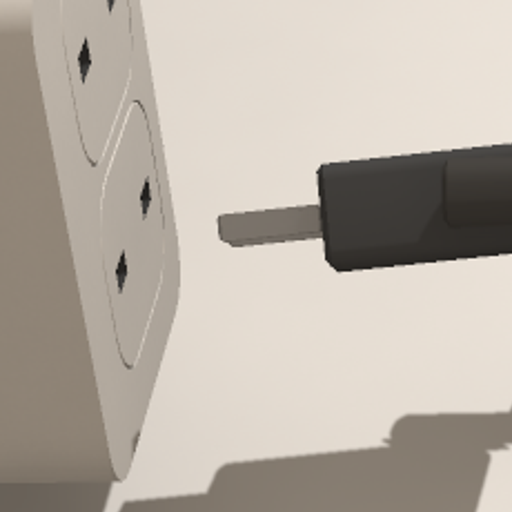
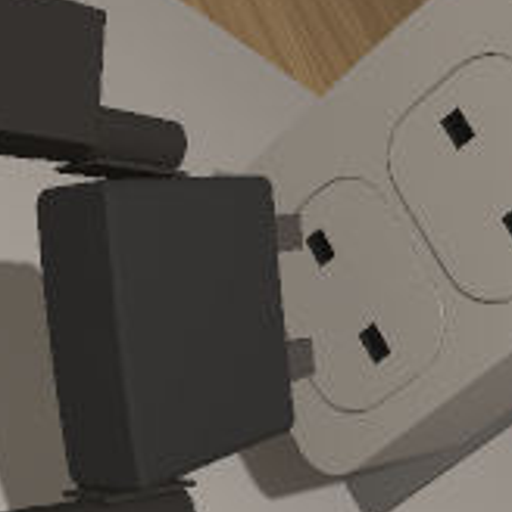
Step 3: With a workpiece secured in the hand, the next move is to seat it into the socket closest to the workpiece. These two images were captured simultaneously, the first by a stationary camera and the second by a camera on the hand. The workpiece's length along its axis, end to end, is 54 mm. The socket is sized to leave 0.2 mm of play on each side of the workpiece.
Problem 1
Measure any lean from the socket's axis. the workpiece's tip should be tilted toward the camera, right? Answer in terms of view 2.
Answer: yes
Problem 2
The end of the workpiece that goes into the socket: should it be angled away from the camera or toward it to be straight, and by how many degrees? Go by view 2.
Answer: Toward the camera, 5°
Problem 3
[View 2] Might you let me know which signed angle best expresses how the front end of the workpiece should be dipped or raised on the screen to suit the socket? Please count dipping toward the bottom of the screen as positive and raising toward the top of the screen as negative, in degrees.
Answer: +7°
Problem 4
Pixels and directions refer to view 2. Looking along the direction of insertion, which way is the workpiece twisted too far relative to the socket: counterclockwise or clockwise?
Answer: clockwise
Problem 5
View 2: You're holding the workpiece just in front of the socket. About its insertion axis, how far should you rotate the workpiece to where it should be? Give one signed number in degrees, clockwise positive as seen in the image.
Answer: -33°
